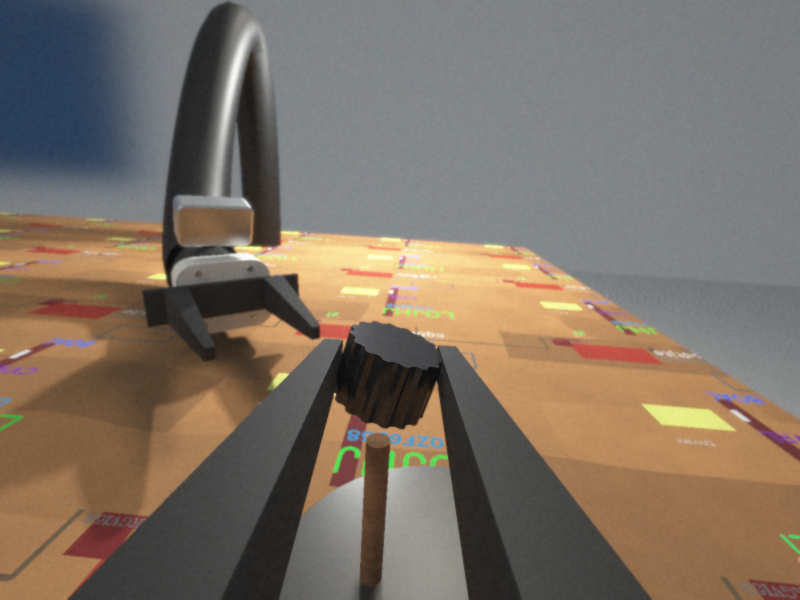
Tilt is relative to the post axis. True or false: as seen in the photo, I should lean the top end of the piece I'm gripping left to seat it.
True
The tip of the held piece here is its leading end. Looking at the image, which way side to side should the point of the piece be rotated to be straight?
Right
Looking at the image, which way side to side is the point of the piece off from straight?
Left
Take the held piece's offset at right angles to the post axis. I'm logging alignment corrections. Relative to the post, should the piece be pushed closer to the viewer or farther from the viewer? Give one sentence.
It should be pushed closer to the viewer.
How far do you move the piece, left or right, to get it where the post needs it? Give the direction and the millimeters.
0.7 mm right
